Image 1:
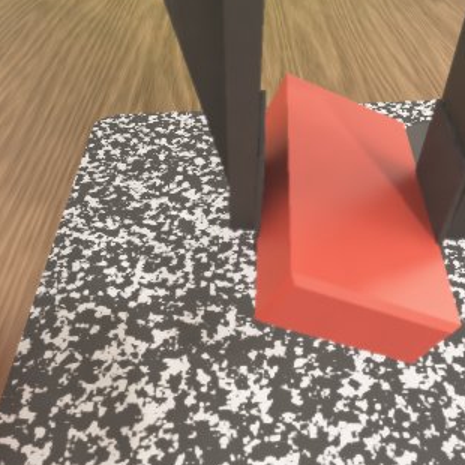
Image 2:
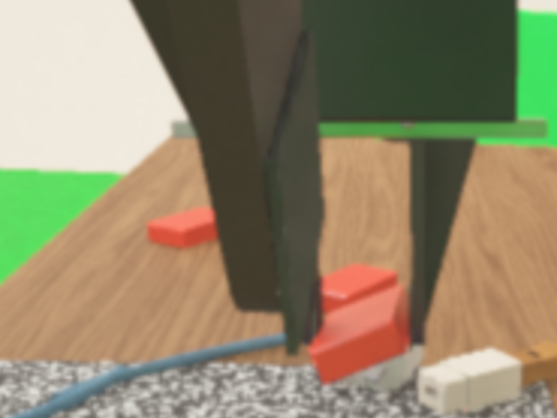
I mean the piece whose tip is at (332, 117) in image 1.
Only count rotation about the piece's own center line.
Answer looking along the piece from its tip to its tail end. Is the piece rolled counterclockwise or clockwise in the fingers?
Counterclockwise
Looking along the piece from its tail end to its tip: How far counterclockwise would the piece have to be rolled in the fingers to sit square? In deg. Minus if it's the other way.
22
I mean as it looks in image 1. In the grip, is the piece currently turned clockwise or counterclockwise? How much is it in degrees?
22° clockwise
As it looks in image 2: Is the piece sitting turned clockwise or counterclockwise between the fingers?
Counterclockwise
